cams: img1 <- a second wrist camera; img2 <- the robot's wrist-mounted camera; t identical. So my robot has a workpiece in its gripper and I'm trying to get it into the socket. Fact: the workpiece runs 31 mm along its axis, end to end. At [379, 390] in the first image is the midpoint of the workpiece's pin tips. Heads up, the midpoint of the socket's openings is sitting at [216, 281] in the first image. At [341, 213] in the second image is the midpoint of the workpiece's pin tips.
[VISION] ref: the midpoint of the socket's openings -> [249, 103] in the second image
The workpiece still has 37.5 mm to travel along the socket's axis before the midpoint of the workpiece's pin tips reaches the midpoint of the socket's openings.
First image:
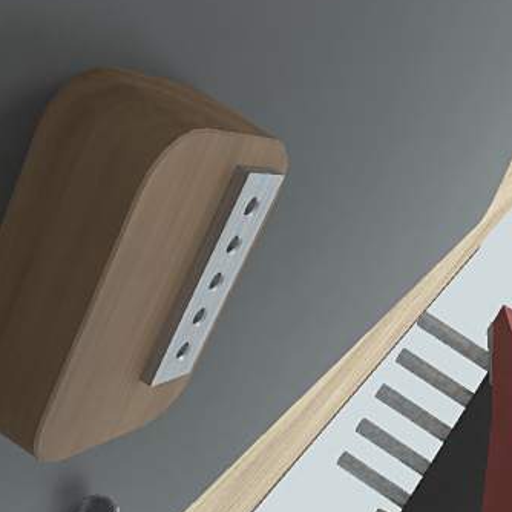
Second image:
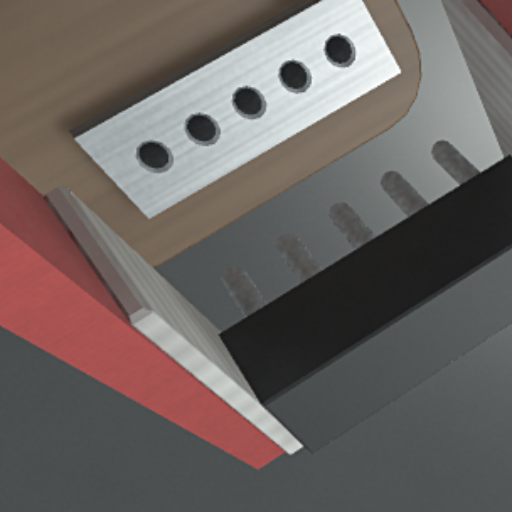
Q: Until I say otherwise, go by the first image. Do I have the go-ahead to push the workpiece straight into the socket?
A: Yes. It's lined up and straight, so slide it straight in.
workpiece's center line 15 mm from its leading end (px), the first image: [446, 434]
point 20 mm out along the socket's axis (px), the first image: [303, 339]
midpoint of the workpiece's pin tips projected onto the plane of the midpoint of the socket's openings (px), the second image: [248, 101]
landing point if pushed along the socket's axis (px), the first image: [216, 281]

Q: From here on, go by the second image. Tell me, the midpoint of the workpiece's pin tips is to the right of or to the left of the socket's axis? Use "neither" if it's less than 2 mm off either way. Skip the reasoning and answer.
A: neither
